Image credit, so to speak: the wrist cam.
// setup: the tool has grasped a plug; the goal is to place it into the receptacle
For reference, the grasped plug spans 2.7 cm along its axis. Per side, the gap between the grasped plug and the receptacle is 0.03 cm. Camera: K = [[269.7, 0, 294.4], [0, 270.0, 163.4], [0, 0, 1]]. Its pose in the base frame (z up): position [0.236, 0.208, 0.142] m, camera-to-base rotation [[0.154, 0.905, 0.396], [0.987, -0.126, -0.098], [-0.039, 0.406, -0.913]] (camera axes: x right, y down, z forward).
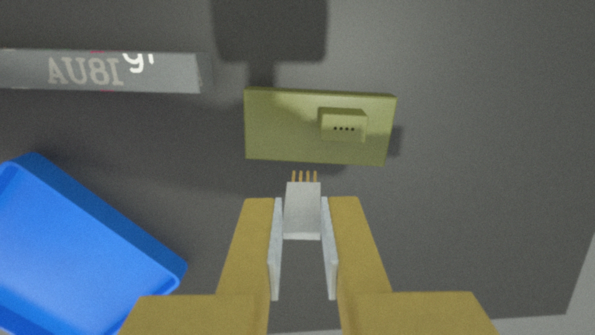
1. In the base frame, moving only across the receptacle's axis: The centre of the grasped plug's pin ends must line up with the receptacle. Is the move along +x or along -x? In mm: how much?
-x, 5.5 mm
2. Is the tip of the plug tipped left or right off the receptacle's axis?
right
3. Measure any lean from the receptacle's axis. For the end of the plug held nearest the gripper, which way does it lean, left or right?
left
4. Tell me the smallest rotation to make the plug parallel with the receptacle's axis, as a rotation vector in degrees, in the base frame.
[-4, -17, 0]
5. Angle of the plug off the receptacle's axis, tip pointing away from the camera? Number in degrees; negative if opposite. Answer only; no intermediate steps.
-16
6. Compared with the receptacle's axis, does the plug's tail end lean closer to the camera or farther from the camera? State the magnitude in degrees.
farther, 16°
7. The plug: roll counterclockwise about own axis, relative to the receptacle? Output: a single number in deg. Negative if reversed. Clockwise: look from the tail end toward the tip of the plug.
4
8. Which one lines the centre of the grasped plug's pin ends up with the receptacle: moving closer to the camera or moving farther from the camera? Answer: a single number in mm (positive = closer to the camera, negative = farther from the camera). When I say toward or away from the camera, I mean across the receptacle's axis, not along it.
4.3
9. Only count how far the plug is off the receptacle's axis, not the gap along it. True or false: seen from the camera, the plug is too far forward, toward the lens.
False
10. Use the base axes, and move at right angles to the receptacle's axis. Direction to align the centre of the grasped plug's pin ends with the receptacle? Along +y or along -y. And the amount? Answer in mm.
+y, 18.1 mm
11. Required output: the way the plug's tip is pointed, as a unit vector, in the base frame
[-0.29, 0.07, -0.96]
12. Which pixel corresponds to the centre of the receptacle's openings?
(344, 128)
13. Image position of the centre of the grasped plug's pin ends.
(304, 171)
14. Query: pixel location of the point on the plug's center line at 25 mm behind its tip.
(301, 229)
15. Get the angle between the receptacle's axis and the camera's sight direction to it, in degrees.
18°
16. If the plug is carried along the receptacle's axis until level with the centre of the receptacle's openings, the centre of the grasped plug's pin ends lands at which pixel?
(304, 145)
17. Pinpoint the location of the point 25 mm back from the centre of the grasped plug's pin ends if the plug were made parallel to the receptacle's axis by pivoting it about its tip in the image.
(303, 210)
